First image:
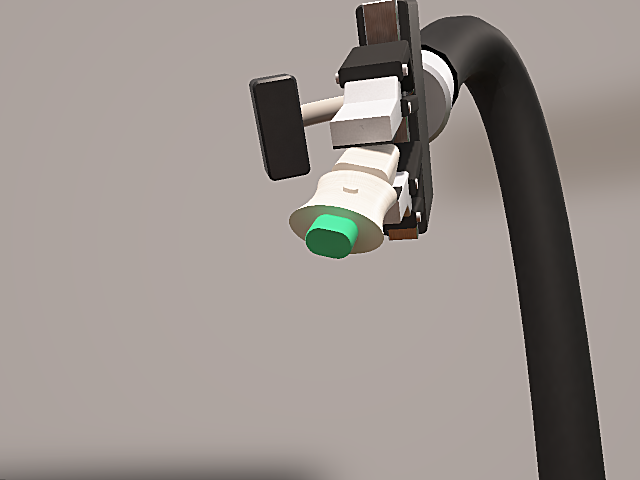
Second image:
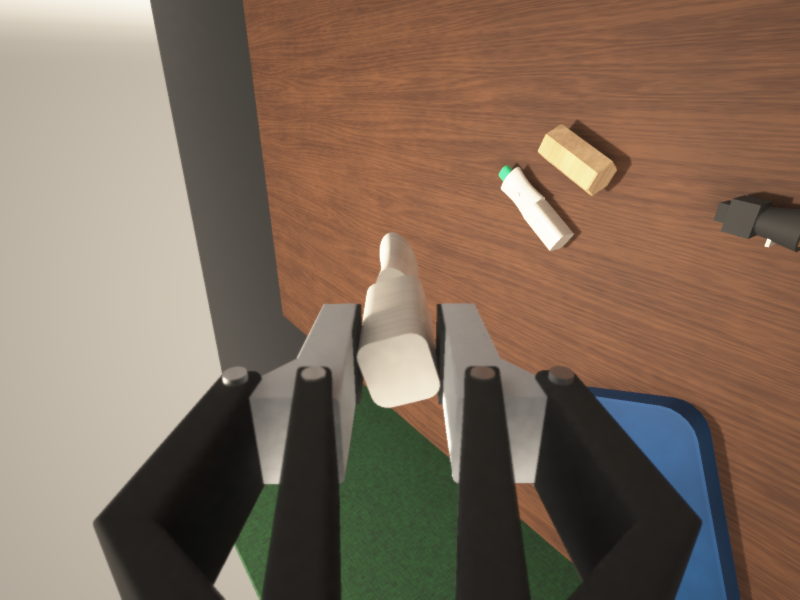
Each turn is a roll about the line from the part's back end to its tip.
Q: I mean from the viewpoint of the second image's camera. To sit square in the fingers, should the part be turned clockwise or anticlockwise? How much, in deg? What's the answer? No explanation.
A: 16° clockwise
